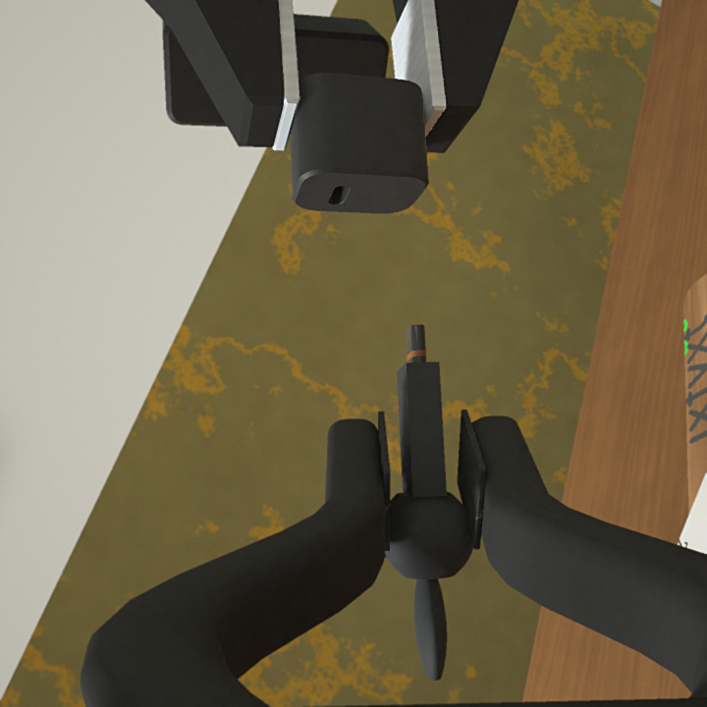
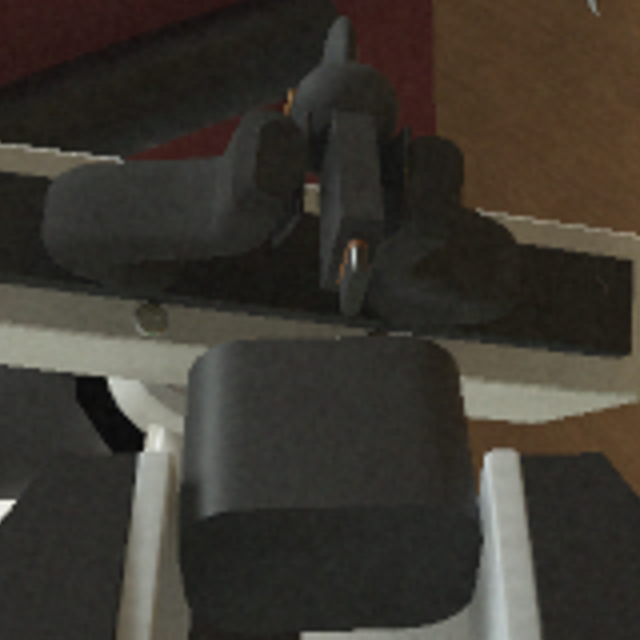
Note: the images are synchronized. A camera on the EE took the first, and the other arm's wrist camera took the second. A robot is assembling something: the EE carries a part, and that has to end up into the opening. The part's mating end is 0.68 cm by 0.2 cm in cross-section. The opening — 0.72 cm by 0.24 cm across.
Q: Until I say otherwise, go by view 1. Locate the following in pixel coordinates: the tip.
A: (414, 328)

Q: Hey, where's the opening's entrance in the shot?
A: (339, 195)

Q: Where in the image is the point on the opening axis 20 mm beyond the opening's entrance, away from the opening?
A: (344, 316)

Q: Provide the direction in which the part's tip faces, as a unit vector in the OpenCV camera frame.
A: [-0.04, -0.99, 0.13]

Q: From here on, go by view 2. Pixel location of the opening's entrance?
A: (282, 398)

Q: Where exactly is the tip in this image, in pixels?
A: (355, 293)

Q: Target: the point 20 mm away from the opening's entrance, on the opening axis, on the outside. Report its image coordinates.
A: (280, 232)

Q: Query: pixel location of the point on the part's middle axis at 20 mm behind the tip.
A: (346, 165)

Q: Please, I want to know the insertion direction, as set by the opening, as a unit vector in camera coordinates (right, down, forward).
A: [0.03, 0.68, -0.73]

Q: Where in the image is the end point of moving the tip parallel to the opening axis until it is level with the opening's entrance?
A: (369, 490)

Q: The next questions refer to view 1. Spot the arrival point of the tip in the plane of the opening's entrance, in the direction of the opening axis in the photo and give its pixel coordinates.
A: (404, 164)

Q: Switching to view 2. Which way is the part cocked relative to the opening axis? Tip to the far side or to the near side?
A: far side

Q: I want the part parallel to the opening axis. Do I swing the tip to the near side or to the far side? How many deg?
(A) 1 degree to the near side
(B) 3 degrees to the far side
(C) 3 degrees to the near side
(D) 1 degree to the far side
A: C

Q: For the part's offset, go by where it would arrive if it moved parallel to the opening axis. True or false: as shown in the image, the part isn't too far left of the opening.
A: True

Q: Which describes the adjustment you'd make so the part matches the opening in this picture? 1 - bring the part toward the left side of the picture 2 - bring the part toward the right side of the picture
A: 1

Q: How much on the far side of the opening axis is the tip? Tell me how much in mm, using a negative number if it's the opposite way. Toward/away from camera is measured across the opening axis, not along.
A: 12.3

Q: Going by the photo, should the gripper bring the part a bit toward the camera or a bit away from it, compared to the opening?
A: A bit toward the camera, 12.3 mm.

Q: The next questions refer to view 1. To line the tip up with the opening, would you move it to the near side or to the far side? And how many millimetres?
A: 9.7 mm to the far side

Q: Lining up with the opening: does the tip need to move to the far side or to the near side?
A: far side
